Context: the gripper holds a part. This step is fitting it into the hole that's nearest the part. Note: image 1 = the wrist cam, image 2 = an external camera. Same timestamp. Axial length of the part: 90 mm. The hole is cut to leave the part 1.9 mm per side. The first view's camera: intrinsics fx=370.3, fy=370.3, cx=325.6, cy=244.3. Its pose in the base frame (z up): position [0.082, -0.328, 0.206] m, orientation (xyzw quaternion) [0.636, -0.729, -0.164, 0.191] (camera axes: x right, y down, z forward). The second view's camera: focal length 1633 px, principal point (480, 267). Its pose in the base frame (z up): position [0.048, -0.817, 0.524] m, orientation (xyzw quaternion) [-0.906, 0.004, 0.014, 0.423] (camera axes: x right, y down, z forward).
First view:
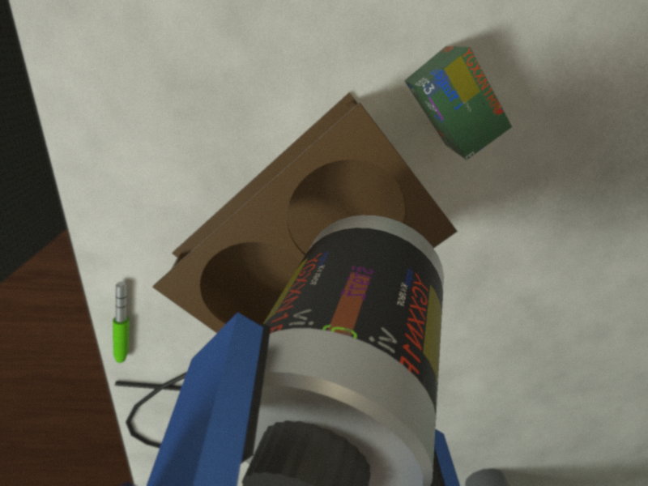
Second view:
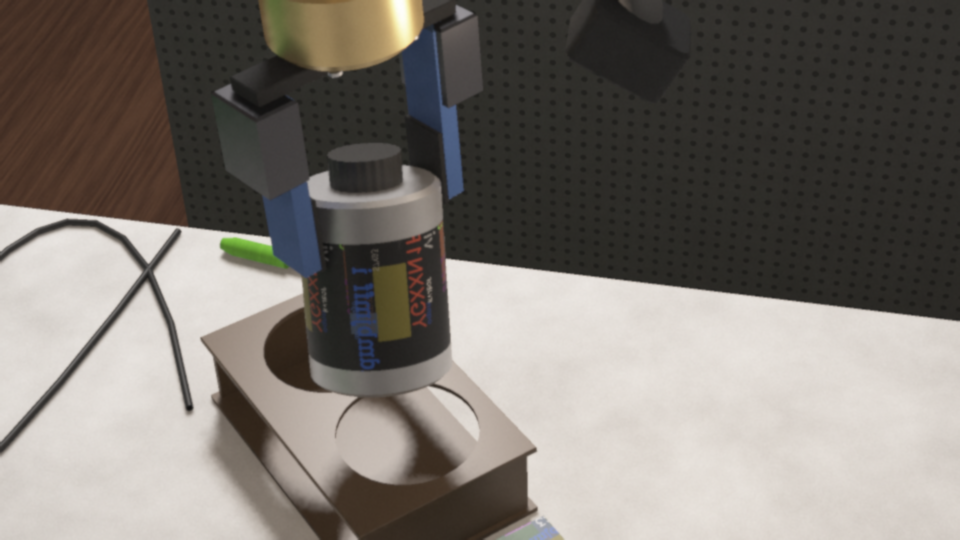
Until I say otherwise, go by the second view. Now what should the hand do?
Swing the part's rear end 21° closer to the camera, pivoting on its leading end. Shift the part 0.8 cm right and 0.5 cm farther from the camera. Then slide it straight in.
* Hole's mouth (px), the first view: (347, 218)
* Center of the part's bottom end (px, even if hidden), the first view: (373, 272)
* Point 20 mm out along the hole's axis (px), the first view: (352, 237)
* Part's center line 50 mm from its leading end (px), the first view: (343, 368)
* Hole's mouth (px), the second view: (407, 430)
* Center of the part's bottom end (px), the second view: (382, 371)
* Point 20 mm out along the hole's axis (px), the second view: (404, 396)
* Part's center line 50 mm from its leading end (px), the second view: (372, 251)
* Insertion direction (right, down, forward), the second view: [0.03, 0.77, 0.64]
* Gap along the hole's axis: 4.0 cm
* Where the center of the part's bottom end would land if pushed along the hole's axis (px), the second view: (388, 441)
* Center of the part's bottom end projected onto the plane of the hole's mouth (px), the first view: (359, 230)
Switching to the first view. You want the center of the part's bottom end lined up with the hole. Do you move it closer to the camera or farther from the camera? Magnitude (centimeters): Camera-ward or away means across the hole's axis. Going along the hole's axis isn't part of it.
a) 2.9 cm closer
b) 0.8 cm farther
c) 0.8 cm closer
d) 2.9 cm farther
c
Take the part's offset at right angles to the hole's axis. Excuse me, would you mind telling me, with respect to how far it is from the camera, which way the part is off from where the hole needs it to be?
Too far from the camera
